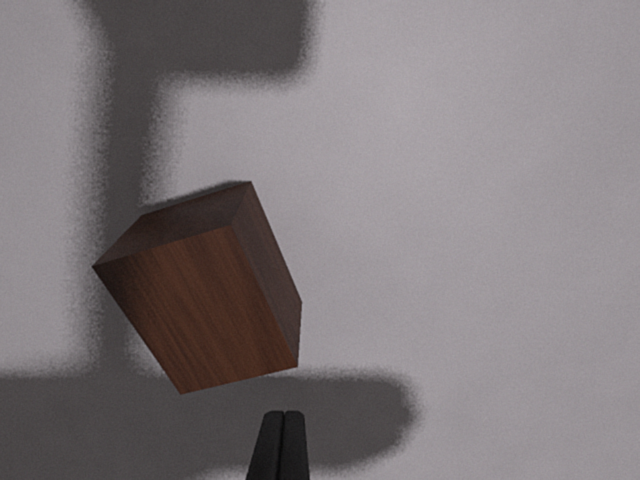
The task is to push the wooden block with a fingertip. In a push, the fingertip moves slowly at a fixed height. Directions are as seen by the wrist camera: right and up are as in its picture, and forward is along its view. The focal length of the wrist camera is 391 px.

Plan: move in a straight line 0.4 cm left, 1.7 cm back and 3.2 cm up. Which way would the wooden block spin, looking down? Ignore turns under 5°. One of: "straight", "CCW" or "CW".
CCW

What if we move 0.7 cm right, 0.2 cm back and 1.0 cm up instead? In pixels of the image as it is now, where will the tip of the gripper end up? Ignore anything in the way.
(309, 391)

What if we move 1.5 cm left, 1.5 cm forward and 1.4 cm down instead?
(244, 440)
